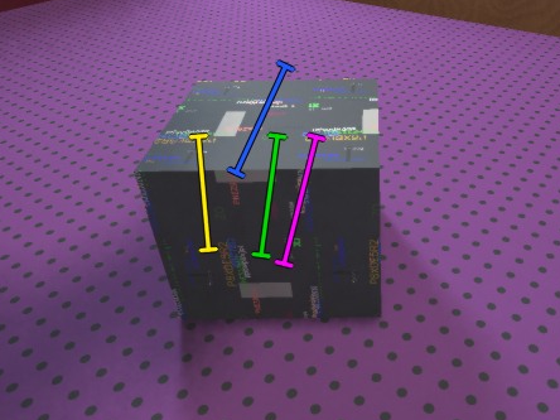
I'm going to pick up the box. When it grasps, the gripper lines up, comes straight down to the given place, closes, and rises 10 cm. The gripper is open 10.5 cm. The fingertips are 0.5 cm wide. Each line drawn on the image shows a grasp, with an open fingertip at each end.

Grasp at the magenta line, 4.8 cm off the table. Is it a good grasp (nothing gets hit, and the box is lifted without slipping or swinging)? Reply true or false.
true
